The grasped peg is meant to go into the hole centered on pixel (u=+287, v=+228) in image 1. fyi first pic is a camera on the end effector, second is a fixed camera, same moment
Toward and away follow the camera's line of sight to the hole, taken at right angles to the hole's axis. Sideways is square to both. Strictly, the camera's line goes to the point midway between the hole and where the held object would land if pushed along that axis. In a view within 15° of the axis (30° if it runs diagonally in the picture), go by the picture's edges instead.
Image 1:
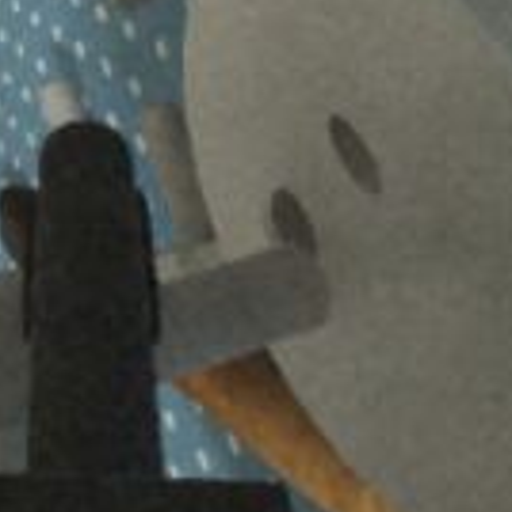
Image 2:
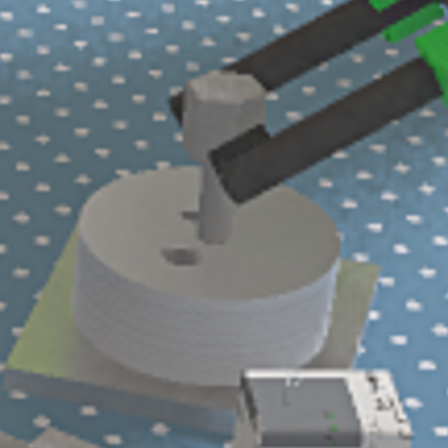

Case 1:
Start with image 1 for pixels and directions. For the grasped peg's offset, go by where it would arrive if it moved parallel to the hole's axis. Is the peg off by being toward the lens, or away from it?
Toward the lens, 6.3 mm.
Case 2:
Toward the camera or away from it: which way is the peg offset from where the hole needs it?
Toward
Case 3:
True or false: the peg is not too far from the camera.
True
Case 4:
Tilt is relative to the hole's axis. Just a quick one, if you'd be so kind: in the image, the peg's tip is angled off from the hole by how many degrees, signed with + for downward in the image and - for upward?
+2.8°
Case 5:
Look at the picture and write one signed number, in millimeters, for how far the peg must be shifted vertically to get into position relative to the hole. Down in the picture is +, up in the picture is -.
-6.4 mm
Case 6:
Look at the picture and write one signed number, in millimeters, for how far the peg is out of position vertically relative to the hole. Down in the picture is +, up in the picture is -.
+6.4 mm
